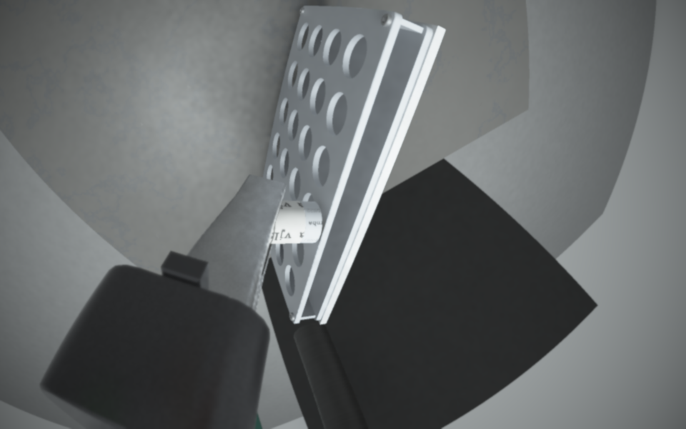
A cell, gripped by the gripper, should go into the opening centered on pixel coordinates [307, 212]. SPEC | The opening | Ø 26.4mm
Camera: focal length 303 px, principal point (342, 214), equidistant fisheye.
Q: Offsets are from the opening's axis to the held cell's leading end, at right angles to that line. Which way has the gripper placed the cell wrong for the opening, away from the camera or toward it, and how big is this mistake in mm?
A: Toward the camera, 16 mm.

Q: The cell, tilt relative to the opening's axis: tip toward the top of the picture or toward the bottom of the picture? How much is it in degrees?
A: down, 1 degree

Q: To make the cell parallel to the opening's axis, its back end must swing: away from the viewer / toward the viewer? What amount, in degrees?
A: away, 1 degree
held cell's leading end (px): (313, 222)
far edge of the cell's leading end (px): (306, 221)
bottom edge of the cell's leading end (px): (313, 242)
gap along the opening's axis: 2 mm
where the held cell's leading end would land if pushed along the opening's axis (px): (317, 222)
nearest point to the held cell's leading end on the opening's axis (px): (304, 212)
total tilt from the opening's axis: 1 degree
